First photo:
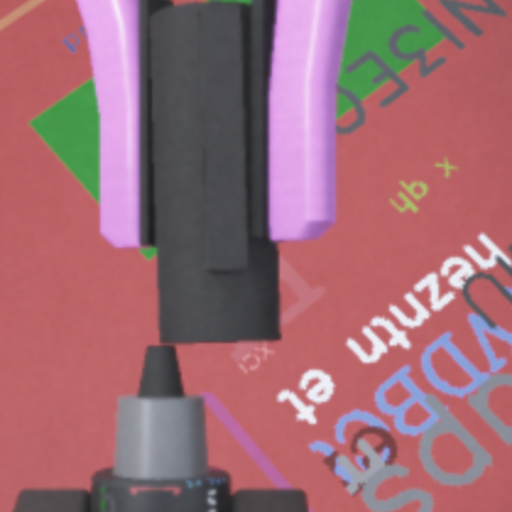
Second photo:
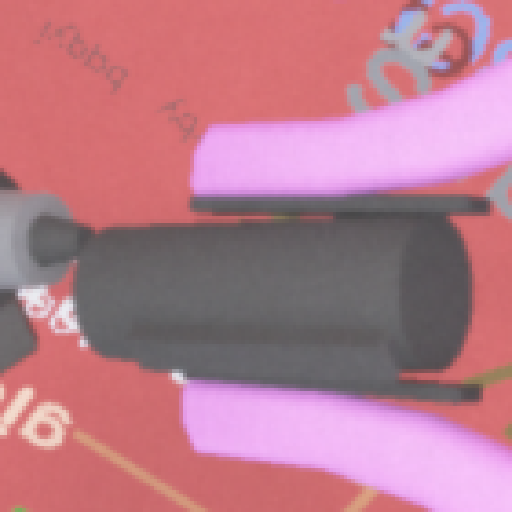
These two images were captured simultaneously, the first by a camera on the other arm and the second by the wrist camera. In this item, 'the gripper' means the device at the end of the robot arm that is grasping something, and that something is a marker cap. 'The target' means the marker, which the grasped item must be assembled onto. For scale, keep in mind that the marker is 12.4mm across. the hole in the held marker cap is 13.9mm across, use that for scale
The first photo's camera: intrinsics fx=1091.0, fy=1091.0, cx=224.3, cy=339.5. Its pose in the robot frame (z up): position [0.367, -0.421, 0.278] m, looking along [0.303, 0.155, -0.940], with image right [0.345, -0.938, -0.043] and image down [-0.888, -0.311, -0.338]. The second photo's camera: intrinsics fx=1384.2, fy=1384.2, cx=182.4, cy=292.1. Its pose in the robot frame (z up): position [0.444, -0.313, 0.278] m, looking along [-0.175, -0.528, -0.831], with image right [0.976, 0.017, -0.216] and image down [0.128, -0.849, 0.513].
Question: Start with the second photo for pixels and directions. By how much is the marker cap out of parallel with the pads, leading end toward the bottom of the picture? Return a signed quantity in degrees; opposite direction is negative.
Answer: 2
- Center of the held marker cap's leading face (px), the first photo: (220,342)
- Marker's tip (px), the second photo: (86,241)
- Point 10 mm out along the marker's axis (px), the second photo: (154,242)
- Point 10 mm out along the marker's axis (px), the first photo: (160,268)
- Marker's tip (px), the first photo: (161,346)
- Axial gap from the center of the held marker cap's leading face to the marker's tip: 0 mm
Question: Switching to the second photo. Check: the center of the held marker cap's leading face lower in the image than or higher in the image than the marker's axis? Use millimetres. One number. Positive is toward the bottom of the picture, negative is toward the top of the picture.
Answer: 6
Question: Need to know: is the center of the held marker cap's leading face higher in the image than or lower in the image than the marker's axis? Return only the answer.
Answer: Lower
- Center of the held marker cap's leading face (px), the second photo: (115,293)
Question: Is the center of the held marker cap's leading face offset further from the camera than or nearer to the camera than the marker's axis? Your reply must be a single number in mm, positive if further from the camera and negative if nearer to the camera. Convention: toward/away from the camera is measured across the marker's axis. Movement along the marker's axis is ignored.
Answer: 5
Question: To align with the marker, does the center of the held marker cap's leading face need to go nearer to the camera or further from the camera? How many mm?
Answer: 5 mm nearer
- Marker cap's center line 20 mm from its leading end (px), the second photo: (256,293)
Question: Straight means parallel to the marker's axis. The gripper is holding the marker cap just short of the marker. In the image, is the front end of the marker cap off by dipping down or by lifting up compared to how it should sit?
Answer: down
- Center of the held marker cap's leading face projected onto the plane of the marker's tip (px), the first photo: (220,345)
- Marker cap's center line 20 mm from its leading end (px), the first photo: (215,187)
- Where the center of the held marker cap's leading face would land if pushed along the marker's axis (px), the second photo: (112,293)
